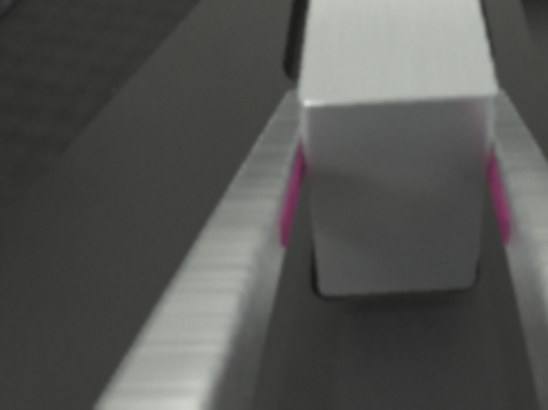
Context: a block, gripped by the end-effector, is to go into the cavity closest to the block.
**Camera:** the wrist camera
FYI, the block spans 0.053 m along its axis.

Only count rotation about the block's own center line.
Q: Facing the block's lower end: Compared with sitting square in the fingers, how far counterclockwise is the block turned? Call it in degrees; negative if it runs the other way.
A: -2
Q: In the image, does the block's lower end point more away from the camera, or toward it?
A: Away
